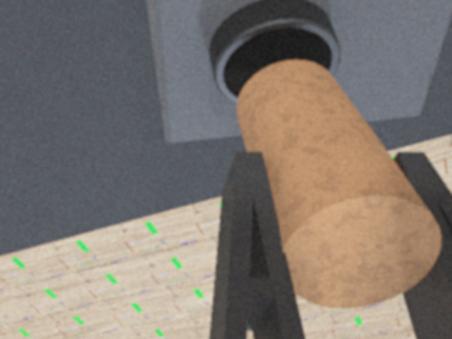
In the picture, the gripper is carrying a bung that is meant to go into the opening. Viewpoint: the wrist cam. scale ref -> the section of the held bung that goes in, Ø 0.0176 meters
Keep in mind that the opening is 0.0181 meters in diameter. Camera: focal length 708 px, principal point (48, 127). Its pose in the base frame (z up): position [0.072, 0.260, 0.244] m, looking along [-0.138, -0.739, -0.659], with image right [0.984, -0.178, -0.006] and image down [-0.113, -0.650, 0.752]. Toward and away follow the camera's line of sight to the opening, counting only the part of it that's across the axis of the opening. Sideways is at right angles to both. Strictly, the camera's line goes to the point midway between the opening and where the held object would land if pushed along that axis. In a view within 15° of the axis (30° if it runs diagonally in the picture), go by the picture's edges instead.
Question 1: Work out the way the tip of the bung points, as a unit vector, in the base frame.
[-0.03, -0.25, -0.97]
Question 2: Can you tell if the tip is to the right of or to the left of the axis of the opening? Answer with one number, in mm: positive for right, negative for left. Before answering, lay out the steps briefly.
Tip at (287, 103), opening at (276, 68)
Gap along the axis ≈ 8.2 mm
Pushed straight in, it lands at (276, 68)
Its miss has a component of 0.3 px left
Scale that way ≈ 6.23 px/mm
Offset = 0.3 / 6.23 = 0.0 mm
Answer: 0.0
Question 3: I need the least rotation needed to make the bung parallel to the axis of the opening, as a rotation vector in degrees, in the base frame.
[15, -2, 0]
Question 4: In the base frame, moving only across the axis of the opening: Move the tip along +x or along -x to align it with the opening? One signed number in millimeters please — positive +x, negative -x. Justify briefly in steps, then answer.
Move right ≈ 0.0 mm, along [0.97, 0.25, 0.00]
Move to the far side ≈ 0.0 mm, along [0.25, -0.97, 0.00]
x: 0.0 × 0.97 + 0.0 × 0.25 = 0.0 mm
Answer: 0.0
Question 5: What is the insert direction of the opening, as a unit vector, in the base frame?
[0.00, 0.00, -1.00]
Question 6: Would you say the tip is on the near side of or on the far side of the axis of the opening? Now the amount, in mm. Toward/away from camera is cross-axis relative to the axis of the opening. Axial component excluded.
0.0 mm
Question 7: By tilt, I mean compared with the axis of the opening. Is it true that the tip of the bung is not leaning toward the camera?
Yes
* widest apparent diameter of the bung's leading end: 104 px
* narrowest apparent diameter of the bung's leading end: 80 px
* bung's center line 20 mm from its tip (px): (324, 180)
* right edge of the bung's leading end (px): (337, 87)
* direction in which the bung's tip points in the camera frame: [0.02, -0.56, 0.83]
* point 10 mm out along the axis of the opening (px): (289, 111)
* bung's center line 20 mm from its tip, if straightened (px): (317, 206)
